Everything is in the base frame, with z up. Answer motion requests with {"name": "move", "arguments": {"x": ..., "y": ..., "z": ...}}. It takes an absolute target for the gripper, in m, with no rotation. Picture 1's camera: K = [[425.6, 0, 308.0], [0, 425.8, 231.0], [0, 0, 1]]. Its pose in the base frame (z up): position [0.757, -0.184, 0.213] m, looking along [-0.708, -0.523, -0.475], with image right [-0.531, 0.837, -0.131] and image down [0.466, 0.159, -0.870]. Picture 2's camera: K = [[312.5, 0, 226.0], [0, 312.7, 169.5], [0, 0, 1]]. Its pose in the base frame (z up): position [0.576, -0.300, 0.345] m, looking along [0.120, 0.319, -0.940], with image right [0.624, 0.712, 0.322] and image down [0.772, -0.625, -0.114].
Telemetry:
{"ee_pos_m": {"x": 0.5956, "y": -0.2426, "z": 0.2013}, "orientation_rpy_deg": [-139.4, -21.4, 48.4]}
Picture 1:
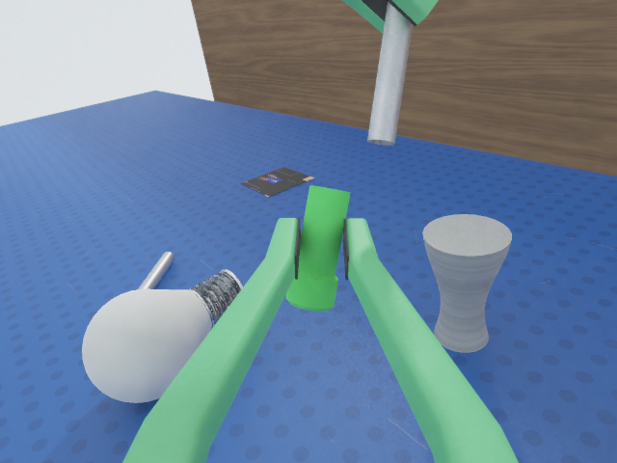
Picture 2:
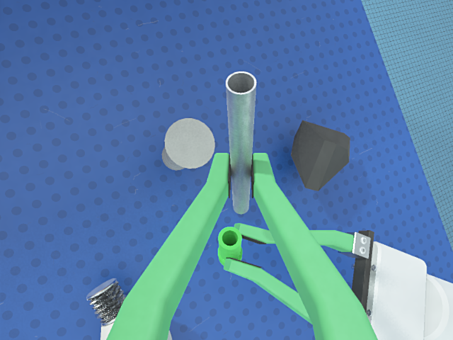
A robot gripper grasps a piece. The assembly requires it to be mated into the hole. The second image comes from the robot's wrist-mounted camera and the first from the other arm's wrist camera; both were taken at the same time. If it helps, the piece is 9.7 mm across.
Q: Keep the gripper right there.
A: {"name": "move", "arguments": {"x": 0.5956, "y": -0.2426, "z": 0.2013}}
